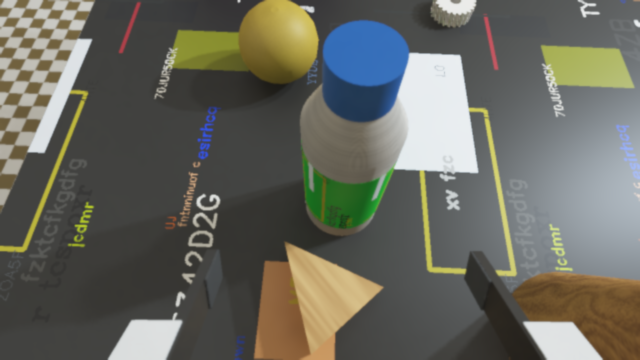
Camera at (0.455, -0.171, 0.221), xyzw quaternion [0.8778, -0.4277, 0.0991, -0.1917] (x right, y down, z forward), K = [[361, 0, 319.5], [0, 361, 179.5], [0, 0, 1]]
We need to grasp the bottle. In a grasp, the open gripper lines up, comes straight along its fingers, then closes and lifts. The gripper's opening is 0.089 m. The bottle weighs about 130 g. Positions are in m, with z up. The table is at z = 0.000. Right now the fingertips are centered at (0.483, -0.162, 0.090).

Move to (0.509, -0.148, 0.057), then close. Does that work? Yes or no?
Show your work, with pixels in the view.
Open fingertips: (256, 216) and (441, 217)
Their height above the table: 0.057 m
Way in: clear.
Between the pads: nothing. They close 0.004 m short of it.
Answer: No
